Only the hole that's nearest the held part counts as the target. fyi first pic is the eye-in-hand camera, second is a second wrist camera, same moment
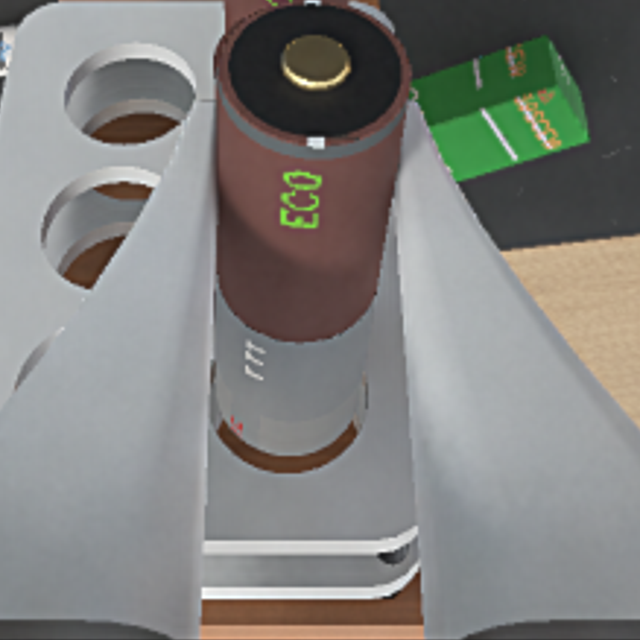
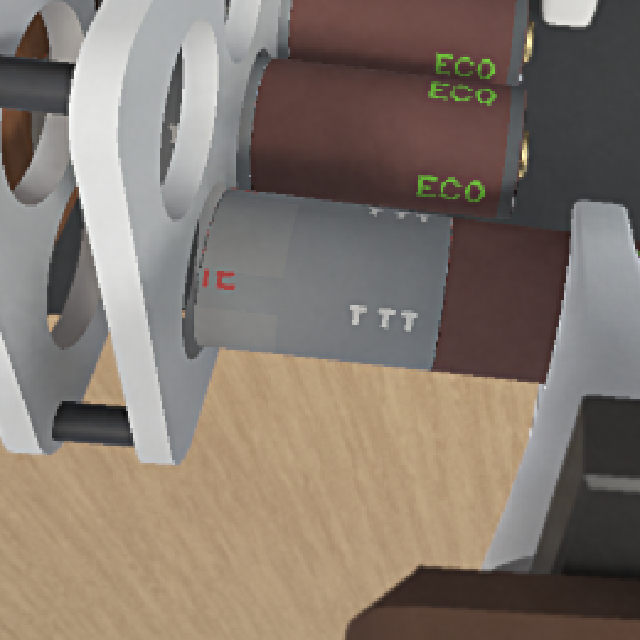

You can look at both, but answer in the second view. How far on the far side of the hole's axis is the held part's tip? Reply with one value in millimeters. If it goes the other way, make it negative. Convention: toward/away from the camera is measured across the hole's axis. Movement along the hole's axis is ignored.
0.4
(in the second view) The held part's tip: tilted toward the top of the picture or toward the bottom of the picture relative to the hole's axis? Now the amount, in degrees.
up, 1.4°
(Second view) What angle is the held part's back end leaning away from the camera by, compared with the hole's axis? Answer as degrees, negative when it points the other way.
1.9
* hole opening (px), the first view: [287, 391]
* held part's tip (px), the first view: [287, 385]
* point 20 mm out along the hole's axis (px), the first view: [287, 319]
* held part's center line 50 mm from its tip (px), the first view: [305, 177]
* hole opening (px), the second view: [207, 269]
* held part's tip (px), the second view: [213, 265]
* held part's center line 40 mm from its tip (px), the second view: [507, 300]
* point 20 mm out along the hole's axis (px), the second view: [358, 283]
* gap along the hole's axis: 0.5 mm
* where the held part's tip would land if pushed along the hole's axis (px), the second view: [209, 265]
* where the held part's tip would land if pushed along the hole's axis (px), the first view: [287, 387]
